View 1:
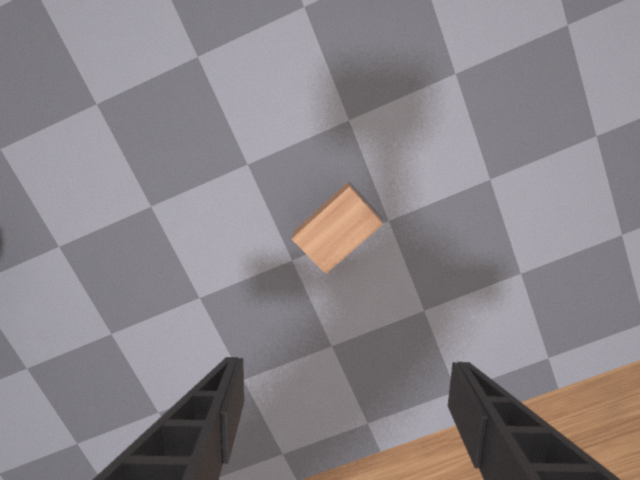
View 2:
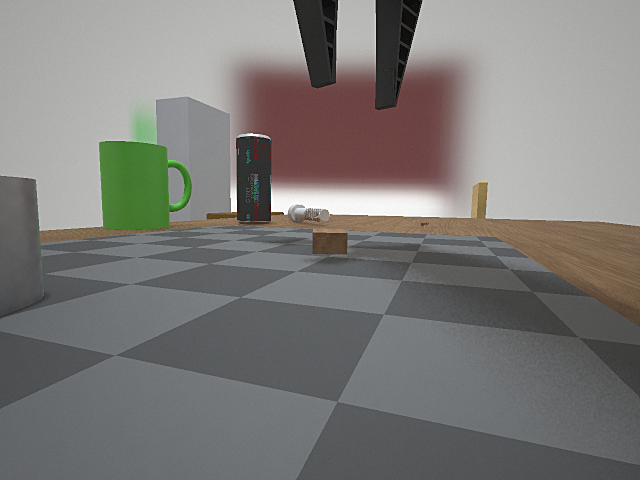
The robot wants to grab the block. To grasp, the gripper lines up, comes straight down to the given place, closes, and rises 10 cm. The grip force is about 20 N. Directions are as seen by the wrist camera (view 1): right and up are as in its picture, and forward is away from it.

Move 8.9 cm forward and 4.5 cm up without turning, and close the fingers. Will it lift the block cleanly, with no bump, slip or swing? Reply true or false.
true

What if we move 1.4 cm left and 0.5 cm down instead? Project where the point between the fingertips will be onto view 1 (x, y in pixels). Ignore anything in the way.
(300, 397)
